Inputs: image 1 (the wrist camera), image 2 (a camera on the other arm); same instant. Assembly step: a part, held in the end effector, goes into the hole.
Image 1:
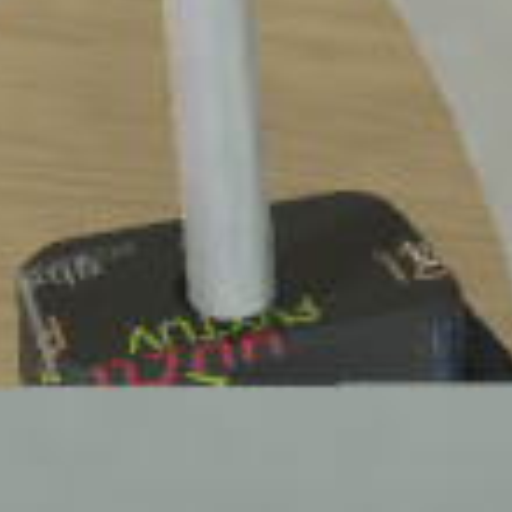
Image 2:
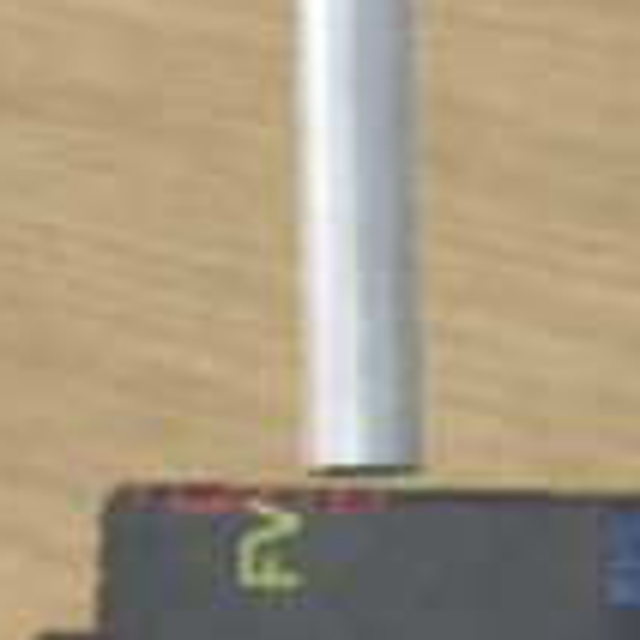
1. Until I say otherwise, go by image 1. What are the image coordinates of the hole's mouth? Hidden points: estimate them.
(228, 287)
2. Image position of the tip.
(232, 292)
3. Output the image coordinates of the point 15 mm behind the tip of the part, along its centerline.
(221, 155)
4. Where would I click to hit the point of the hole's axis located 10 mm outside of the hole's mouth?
(226, 198)
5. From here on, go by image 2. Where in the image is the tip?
(363, 470)
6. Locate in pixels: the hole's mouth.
(381, 496)
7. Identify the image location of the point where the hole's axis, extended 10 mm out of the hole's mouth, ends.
(385, 368)
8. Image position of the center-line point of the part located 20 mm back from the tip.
(358, 212)
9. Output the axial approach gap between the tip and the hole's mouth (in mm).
2
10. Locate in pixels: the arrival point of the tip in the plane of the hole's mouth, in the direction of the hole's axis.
(363, 492)
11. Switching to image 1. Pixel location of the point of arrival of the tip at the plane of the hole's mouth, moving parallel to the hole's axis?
(233, 307)
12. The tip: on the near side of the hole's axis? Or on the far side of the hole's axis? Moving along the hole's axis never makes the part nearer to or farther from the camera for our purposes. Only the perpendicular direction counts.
near side
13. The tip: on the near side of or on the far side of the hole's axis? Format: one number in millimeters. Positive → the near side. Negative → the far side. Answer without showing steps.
4
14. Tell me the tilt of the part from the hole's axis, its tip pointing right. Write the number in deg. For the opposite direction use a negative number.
4
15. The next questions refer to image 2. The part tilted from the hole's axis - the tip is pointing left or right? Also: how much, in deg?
3° right
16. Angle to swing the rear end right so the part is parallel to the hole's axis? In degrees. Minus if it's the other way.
3
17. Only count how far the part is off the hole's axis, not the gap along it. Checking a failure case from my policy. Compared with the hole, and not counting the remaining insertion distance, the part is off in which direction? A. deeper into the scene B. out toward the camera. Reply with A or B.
B
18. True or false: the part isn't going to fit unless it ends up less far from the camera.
False
